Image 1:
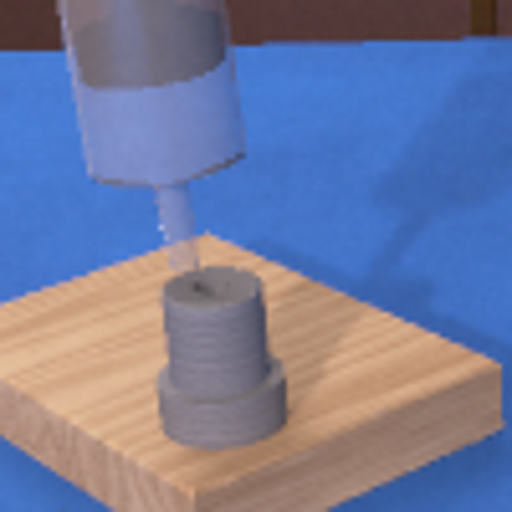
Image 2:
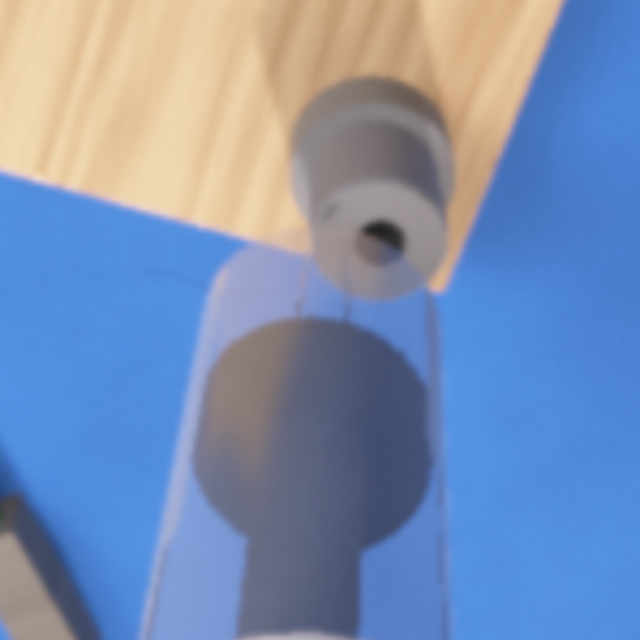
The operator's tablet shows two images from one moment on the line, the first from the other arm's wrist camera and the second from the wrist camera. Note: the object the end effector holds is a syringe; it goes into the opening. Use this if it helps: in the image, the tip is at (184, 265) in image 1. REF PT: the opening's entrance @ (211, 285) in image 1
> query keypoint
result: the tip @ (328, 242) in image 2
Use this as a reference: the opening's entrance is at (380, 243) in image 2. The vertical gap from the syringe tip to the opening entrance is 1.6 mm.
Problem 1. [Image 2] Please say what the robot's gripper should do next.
Swing the syringe's tail end 4.0° right, pivoting on its tip. Move the syringe 5.2 mm right and 1.5 mm farther from the camera. Then slide it straight in.

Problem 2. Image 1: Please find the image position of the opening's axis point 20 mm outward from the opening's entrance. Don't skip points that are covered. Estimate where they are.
(198, 151)

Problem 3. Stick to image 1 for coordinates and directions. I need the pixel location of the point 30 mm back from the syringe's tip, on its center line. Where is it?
(151, 61)

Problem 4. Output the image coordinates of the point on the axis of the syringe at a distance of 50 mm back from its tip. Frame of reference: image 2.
(301, 586)

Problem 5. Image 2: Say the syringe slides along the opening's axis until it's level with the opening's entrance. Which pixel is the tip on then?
(328, 234)

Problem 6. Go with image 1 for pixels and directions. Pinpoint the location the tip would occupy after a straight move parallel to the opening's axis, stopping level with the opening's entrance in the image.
(185, 276)

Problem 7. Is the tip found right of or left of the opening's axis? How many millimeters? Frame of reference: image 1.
left, 3.5 mm

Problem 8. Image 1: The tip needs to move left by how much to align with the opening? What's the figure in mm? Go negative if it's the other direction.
-3.5

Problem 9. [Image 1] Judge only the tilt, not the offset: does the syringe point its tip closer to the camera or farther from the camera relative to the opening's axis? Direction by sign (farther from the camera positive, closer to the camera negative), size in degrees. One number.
-2.6
